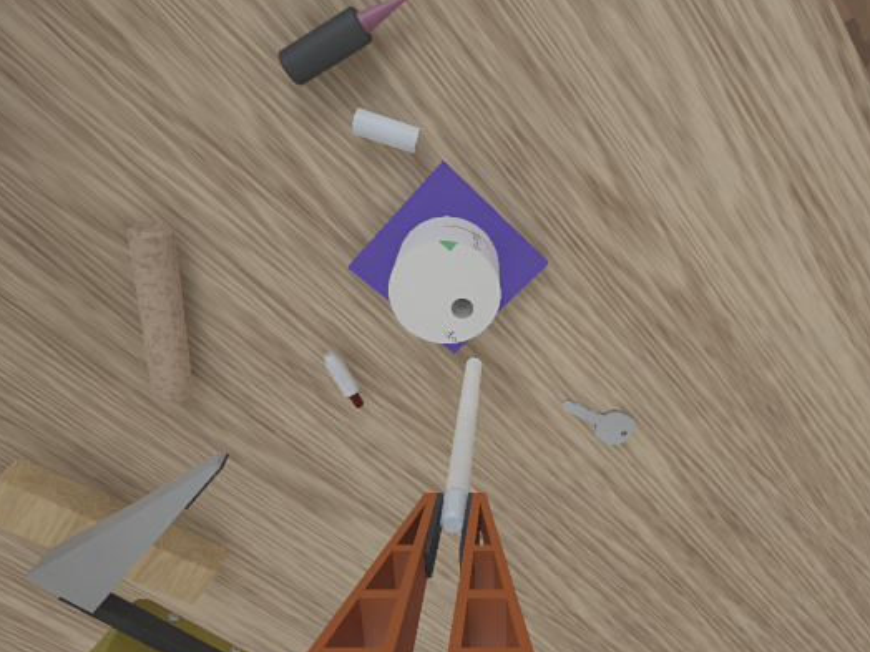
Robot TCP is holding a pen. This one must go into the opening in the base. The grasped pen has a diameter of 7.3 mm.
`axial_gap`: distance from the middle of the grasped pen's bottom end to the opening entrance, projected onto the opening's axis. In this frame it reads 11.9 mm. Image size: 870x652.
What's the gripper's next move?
Tilt the pen's tail end 2 degrees right and 8 degrees farther from the camera, pivoting on its leading end. Shift the pen 7.3 mm left and 19.2 mm closer to the camera. Then slide it straight in.
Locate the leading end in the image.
(475, 355)
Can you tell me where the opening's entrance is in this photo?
(462, 308)
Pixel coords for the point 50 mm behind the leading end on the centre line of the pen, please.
(469, 398)
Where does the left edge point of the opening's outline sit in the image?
(451, 308)
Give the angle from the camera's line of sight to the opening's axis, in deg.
24 degrees
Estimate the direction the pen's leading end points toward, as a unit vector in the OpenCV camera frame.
[-0.02, -0.37, 0.93]
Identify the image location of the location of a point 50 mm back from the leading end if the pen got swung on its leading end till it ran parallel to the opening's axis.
(474, 413)
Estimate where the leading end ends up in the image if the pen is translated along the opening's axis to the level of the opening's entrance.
(475, 344)
